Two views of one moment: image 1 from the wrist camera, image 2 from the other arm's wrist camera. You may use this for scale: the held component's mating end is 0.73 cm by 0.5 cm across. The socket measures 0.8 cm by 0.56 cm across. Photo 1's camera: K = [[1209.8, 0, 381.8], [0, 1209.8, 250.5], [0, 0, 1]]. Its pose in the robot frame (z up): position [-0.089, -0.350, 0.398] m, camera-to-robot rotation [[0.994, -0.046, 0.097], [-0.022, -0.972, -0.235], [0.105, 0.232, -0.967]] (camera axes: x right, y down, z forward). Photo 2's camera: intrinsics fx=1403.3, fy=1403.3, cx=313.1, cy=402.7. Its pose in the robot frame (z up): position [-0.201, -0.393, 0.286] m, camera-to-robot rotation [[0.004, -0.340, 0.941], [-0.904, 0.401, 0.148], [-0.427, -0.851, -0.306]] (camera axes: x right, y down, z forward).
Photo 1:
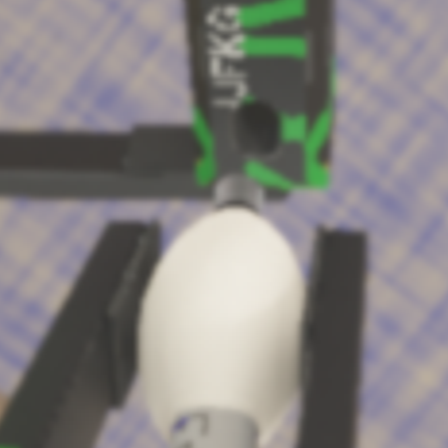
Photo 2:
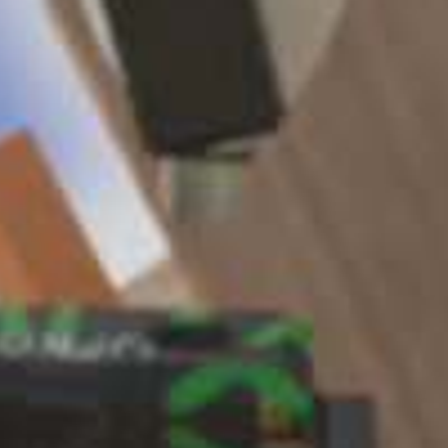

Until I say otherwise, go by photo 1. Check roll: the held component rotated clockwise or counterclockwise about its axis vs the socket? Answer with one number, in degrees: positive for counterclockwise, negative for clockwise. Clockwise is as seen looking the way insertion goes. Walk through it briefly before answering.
Across its leading end, its midline runs from (215, 196) to (261, 203)
Matched to the socket, that would run from (215, 199) to (261, 200)
So it's rolled about 10° clockwise
Final answer: -10
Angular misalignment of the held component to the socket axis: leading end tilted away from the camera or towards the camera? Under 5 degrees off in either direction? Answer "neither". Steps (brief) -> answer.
Leading end at (238, 199)
30 mm back along its center line: (216, 411)
If it were straight, that would be at (198, 406)
The difference has a component of 1.9 px away from the camera
At about 7.52 px/mm, that's 1.9 / 7.52 = 0.3 mm
Its back end leans asin(0.3 / 30) = 1° that way, so its leading end points towards the camera
Final answer: neither
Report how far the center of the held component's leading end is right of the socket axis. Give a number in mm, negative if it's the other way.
-0.6
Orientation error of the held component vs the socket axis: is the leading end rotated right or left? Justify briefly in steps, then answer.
Leading end at (238, 199)
30 mm back along its center line: (216, 411)
If it were straight, that would be at (198, 406)
The difference has a component of 18.6 px right
At about 11.29 px/mm, that's 18.6 / 11.29 = 1.6 mm
Its back end leans asin(1.6 / 30) = 3° that way, so its leading end points left
Final answer: left
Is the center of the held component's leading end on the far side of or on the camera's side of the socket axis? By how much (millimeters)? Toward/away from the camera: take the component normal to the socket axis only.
1.5 mm to the far side
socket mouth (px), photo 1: (257, 130)
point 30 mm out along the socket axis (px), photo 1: (223, 310)
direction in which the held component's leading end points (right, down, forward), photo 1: [-0.02, -0.66, 0.75]
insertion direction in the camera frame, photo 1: [0.03, -0.65, 0.76]
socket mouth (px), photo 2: (193, 335)
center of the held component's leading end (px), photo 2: (208, 212)
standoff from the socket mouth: 11.1 mm
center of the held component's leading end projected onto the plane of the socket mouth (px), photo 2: (209, 339)
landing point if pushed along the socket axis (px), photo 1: (249, 140)
